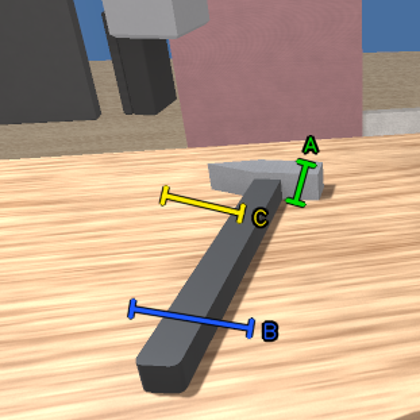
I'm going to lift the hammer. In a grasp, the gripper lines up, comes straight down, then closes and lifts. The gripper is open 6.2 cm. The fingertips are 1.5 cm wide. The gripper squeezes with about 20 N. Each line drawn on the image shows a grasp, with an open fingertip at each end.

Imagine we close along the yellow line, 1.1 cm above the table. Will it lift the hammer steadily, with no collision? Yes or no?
No
